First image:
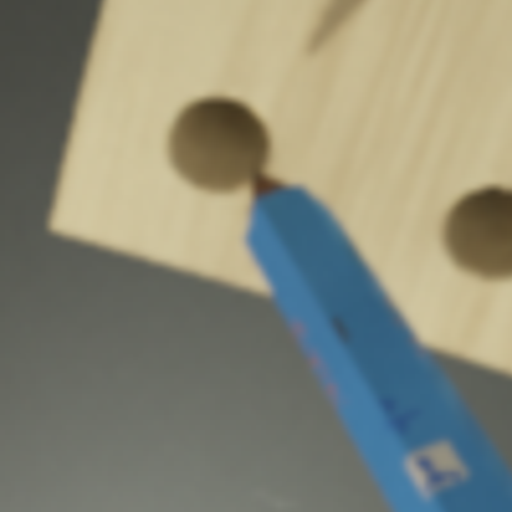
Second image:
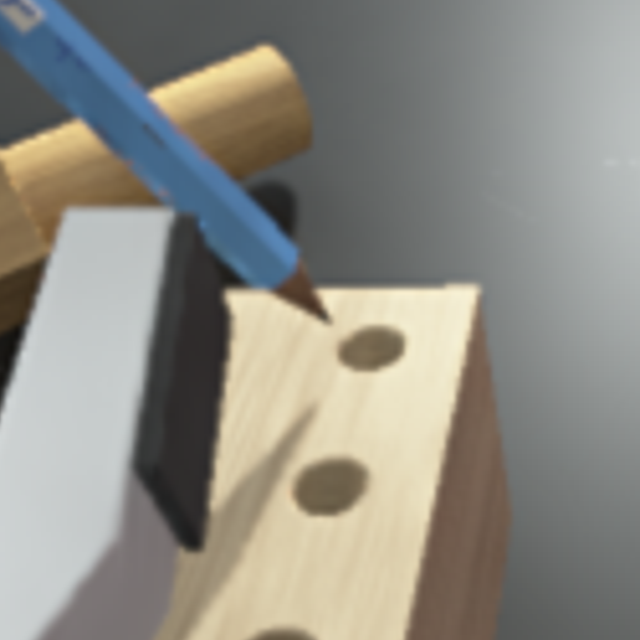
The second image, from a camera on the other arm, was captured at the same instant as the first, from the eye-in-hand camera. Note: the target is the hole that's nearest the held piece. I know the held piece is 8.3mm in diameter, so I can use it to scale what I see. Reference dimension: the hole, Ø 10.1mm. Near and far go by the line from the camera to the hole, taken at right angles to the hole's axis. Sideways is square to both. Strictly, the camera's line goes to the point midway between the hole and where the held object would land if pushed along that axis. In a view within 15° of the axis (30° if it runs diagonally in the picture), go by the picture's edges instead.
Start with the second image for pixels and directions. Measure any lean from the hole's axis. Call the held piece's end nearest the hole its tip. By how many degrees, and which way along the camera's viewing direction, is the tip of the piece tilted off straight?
4° away from the camera
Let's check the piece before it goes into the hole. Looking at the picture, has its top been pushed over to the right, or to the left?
Left
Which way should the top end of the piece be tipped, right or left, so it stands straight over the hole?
It should be tipped right.
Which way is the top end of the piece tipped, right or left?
It's tipped left.
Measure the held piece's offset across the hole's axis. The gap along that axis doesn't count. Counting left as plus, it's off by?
5.1 mm
